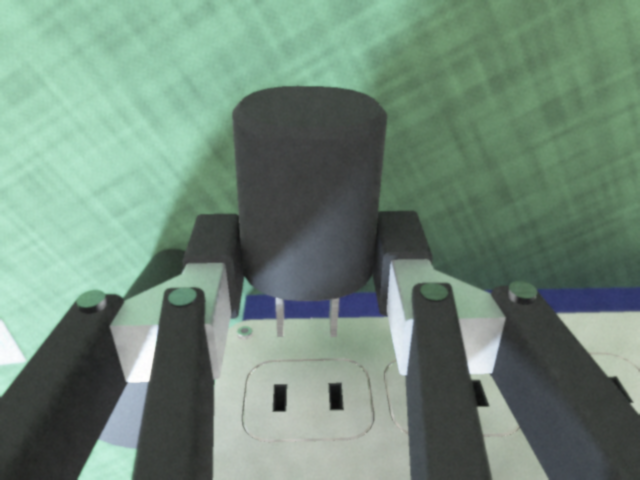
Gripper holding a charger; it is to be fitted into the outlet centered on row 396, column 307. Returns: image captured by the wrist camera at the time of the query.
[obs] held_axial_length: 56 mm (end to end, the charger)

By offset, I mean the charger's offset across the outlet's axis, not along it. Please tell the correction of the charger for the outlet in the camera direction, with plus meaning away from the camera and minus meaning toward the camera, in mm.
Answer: -14.5 mm
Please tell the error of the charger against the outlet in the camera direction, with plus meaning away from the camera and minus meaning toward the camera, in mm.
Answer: +14.5 mm
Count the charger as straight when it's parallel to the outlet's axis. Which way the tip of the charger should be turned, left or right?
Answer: It should be turned to the right.
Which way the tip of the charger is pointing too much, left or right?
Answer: It points too much to the left.
